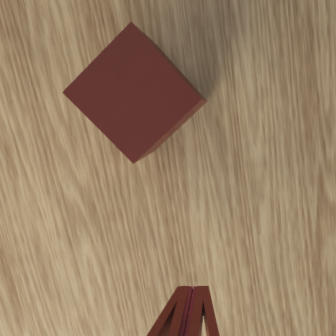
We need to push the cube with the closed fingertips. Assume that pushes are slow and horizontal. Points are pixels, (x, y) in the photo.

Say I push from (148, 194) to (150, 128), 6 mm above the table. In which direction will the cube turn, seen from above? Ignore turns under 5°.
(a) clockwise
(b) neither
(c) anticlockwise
b
